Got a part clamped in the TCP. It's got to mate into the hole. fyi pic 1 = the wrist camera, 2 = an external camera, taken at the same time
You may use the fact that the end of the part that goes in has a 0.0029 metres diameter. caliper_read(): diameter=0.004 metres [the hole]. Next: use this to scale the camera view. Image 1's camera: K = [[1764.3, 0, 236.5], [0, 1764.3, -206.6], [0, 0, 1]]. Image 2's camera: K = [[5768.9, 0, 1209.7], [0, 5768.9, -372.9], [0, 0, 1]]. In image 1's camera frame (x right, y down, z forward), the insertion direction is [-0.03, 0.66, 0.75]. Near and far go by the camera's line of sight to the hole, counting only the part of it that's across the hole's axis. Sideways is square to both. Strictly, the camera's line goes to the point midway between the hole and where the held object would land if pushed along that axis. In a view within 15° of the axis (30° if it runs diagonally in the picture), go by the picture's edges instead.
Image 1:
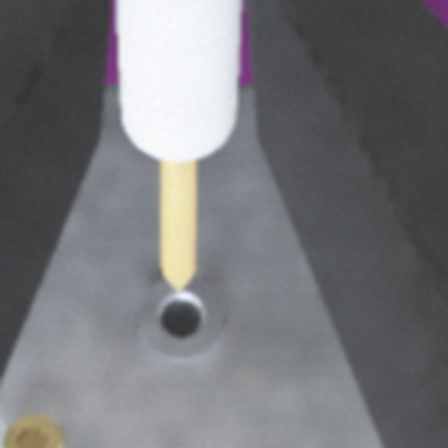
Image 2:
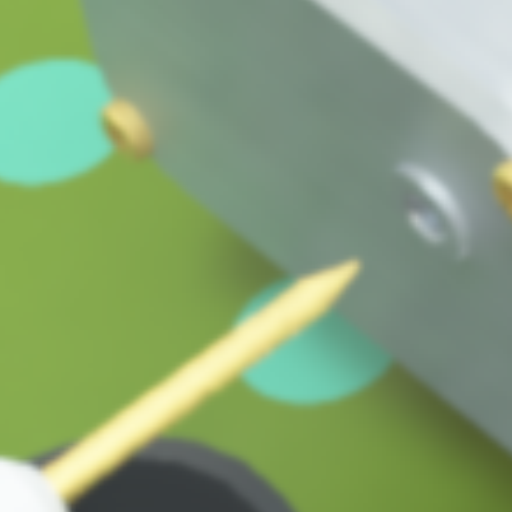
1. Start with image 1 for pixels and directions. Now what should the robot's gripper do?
It's lined up and straight, so push it straight in.
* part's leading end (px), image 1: (178, 289)
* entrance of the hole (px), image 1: (181, 315)
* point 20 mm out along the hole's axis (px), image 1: (181, 217)
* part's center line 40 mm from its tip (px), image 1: (179, 55)
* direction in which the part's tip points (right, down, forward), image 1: [-0.03, 0.66, 0.75]
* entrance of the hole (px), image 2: (423, 217)
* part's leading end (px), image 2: (357, 264)
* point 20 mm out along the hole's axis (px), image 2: (221, 366)
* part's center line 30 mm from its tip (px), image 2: (45, 494)
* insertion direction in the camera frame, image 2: [0.69, -0.51, 0.51]
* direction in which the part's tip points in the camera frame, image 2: [0.69, -0.51, 0.51]
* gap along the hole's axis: 7 mm
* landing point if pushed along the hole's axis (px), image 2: (425, 214)
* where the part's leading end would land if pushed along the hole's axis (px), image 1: (178, 320)

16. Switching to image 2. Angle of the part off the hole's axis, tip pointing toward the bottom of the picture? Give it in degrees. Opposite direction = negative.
0
